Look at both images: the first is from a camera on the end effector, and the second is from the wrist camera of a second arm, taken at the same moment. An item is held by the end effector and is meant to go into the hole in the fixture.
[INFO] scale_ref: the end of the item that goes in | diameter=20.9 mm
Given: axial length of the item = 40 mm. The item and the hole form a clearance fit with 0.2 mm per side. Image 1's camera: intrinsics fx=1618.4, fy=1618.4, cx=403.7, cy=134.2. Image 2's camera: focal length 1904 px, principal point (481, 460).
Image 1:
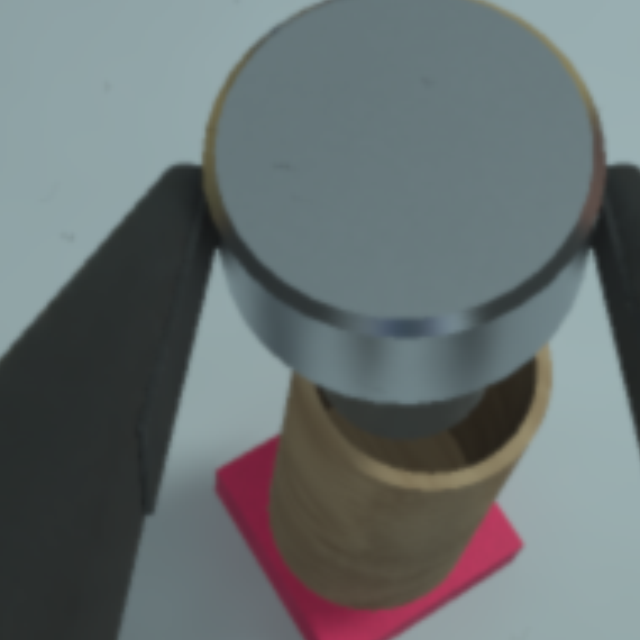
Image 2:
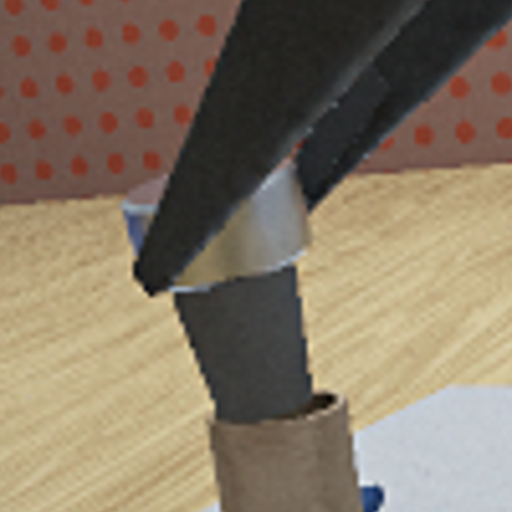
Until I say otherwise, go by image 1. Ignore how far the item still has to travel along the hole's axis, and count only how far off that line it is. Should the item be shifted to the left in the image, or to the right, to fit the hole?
It should be shifted to the right.
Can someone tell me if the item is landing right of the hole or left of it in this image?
It's landing left of it.
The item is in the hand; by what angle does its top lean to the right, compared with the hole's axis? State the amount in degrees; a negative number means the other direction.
-7.1
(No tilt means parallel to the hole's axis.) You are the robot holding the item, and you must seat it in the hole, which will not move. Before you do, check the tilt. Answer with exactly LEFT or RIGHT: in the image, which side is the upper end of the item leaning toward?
LEFT
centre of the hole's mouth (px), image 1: (425, 363)
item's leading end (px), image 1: (404, 354)
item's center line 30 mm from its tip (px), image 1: (404, 206)
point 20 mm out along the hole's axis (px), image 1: (458, 275)
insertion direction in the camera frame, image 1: [-0.13, 0.49, 0.87]
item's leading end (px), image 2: (265, 403)
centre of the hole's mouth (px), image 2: (276, 407)
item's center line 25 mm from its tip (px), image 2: (229, 264)
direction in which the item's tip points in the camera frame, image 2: [0.20, 0.91, 0.36]
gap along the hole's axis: 1.2 mm
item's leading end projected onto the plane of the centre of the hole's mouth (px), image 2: (266, 410)
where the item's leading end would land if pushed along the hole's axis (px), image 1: (402, 359)
